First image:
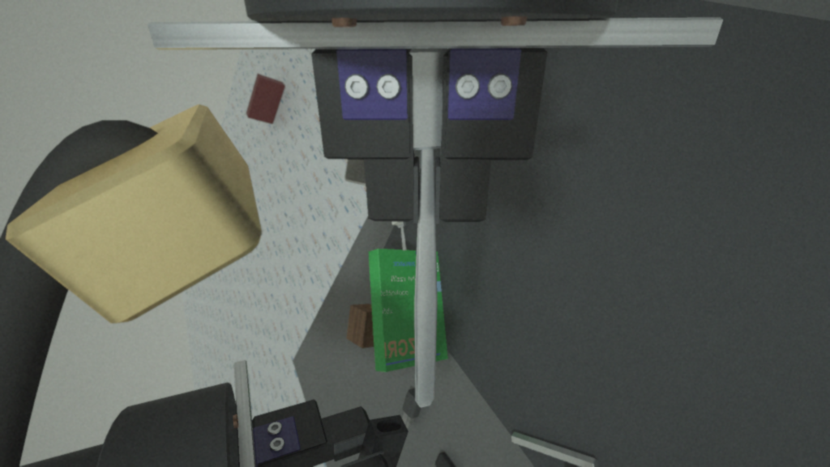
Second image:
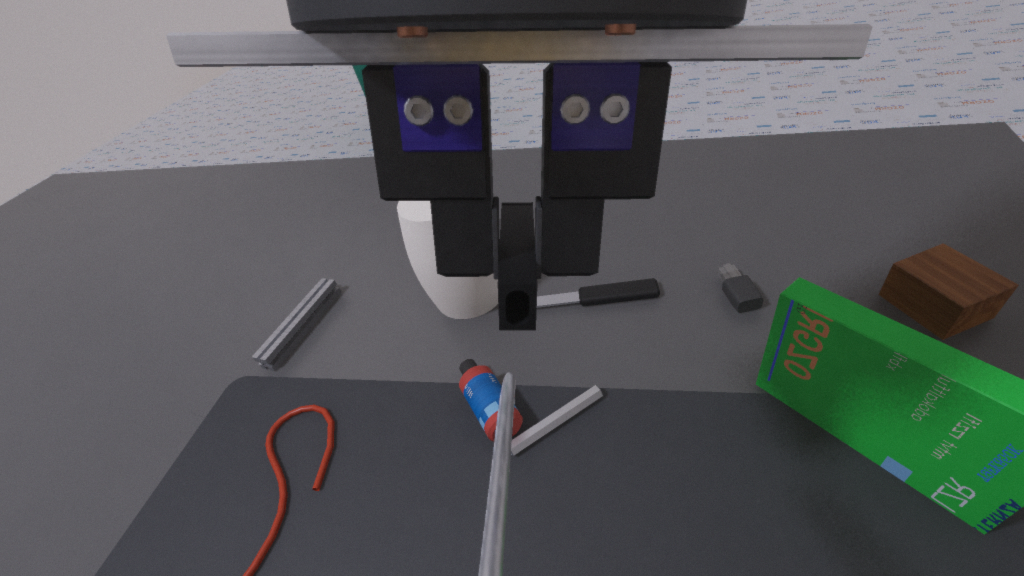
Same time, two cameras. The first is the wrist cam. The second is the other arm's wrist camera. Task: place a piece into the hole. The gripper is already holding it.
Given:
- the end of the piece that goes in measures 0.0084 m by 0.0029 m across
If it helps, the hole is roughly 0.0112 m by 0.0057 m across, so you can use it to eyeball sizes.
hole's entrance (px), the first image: (389, 425)
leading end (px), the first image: (424, 404)
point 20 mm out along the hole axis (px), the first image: (401, 388)
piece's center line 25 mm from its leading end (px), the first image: (425, 362)
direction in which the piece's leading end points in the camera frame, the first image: [0.01, 0.88, 0.47]
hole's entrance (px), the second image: (517, 308)
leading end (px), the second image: (508, 381)
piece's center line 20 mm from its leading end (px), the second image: (503, 437)
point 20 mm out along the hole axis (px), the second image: (517, 374)
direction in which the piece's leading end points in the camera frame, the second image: [0.04, -0.36, 0.93]
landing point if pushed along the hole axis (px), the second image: (508, 346)
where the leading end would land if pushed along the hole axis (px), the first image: (417, 424)
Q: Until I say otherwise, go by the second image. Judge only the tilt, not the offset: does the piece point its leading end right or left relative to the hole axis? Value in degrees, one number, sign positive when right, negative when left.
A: 2
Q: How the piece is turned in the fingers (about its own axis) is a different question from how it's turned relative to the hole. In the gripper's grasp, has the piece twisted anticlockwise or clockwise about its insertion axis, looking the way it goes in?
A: Anticlockwise
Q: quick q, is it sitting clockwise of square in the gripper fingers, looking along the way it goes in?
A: no
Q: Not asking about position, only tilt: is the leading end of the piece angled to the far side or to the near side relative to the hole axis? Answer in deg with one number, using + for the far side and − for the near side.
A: 18
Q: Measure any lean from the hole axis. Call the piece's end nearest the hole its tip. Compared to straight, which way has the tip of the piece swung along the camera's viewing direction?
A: Away from the camera
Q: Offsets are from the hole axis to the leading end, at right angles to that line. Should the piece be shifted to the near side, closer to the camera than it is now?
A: Yes
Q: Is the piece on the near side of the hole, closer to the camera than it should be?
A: No
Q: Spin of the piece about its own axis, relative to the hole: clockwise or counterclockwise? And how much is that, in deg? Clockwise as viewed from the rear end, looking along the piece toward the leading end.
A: clockwise, 10°
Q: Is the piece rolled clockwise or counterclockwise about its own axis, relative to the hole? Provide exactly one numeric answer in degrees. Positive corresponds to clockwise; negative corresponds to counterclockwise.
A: 10
